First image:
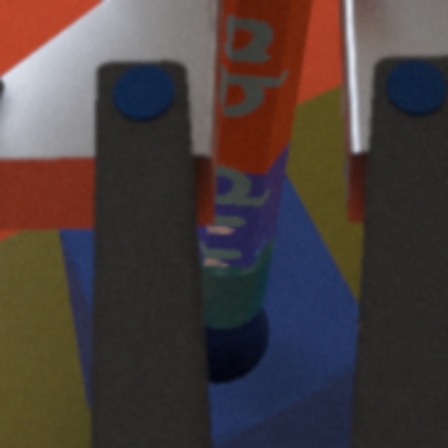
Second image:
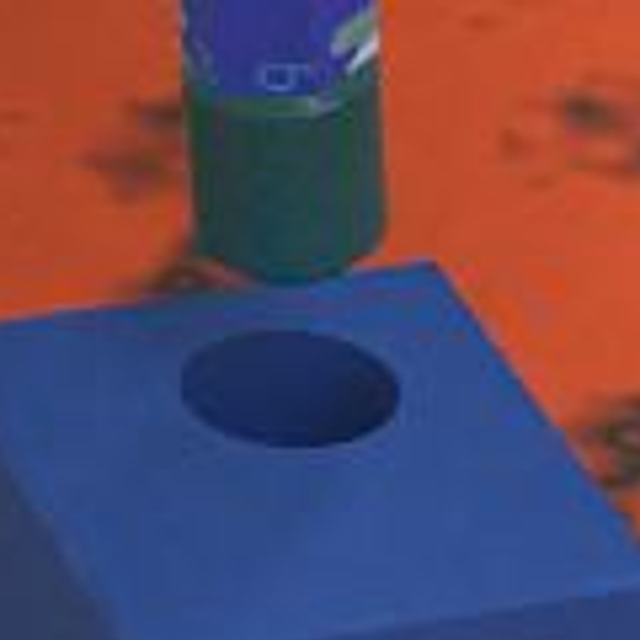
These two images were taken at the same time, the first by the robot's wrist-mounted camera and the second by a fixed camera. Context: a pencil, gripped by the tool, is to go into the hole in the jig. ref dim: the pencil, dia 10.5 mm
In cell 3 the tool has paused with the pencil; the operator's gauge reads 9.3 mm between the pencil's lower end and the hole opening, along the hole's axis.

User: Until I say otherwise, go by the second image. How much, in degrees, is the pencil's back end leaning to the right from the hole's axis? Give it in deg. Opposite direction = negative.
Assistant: -6.2
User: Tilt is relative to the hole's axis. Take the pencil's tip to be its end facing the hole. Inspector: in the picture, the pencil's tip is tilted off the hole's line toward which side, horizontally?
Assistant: Right
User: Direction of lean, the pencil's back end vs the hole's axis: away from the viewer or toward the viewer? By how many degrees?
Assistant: toward, 3.9°
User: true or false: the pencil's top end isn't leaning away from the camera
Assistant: true
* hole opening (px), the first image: (220, 333)
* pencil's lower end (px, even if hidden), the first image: (221, 291)
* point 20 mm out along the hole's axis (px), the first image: (216, 244)
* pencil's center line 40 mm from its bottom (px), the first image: (252, 64)
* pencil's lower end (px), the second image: (291, 239)
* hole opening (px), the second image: (289, 388)
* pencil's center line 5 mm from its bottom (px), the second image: (286, 159)
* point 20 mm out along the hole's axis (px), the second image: (309, 59)
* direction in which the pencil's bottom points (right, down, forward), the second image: [0.04, 0.71, 0.70]
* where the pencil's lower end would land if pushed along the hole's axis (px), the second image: (282, 389)
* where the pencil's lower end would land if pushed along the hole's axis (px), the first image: (223, 331)
